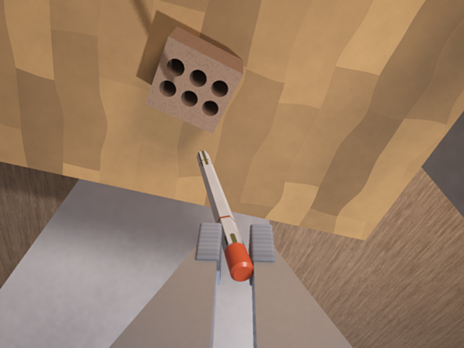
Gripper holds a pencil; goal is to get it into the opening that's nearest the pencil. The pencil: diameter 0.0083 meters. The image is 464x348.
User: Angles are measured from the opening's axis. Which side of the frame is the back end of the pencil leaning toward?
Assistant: Right
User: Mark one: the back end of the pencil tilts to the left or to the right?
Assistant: right
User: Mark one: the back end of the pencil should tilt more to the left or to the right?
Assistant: left
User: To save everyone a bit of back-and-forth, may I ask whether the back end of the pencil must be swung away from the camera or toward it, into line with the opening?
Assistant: Away
